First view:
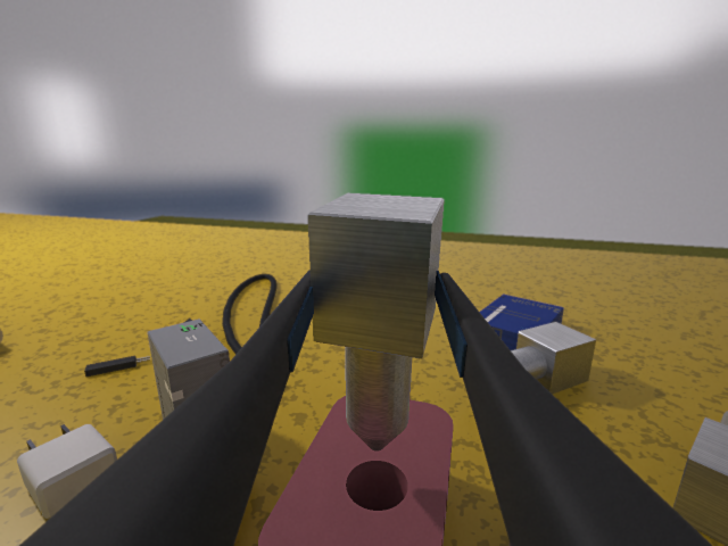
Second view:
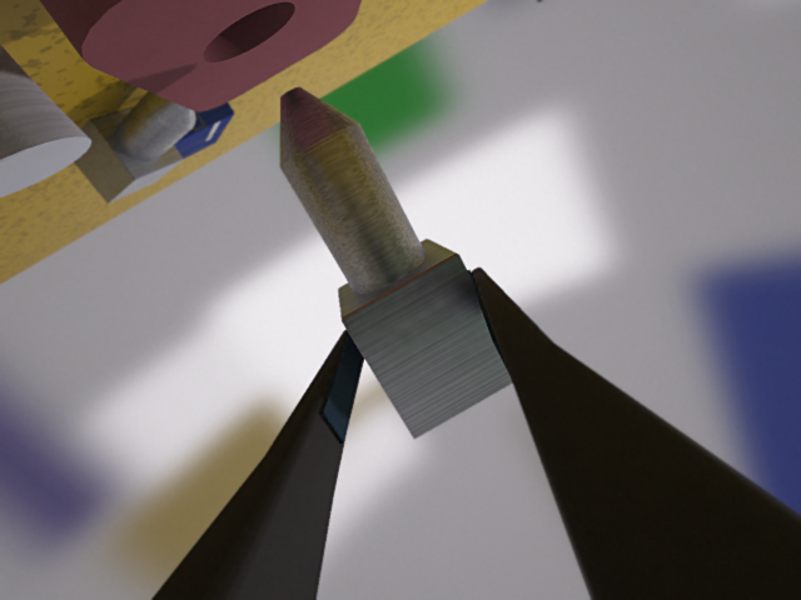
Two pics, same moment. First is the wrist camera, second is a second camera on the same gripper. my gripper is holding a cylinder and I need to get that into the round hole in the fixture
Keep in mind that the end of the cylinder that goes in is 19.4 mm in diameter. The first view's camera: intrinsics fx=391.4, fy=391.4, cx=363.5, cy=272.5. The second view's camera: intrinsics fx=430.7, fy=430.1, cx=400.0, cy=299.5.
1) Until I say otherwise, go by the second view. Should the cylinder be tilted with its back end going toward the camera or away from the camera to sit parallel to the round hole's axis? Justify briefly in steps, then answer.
If it were straight, the cylinder would be seen about 83° from end-on
It's seen about 79° from end-on
Its back end leans 83 - 79 = 4° toward the camera, so its leading end points away from the camera
=> Away

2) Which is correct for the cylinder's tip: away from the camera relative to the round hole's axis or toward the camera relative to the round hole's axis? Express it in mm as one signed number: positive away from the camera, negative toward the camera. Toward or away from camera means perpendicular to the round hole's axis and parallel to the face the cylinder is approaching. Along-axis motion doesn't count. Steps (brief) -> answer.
The second view: leading end at (290,92), round hole at (249,33)
The first view: leading end at (376,445), round hole at (376,483)
Let g be the gap along the axis, d the offset away from the second view's camera, and s the offset to the right in the second view
s ≈ 1.0 mm
In the second view it looks 12.0 mm out along the axis: 0.97 g + 0.24 d = 12.0
In the first view it looks 10.9 mm out along the axis: 0.7 g + 0.7 d + 0.14 s = 10.9
Solving: g = 11.4 mm, d = 4.0 mm
=> 4.0

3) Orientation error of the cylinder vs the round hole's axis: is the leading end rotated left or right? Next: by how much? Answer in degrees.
Right, 1 deg

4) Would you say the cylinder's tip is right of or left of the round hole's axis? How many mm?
Right, 1.0 mm
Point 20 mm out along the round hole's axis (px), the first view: (377,431)
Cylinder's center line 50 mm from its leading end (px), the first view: (379,304)
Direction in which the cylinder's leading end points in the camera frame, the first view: [-0.01, 0.93, 0.36]
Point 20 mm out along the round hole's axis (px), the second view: (308,133)
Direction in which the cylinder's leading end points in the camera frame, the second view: [-0.46, -0.83, -0.30]
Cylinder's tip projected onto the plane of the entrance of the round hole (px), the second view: (257,36)
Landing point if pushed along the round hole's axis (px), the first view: (376,473)

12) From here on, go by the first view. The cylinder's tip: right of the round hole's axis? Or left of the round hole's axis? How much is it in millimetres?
Left, 0.2 mm

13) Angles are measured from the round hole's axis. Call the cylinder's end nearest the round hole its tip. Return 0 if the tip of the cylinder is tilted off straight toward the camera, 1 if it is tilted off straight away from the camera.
1

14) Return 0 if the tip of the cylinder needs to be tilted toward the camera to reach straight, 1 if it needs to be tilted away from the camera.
0
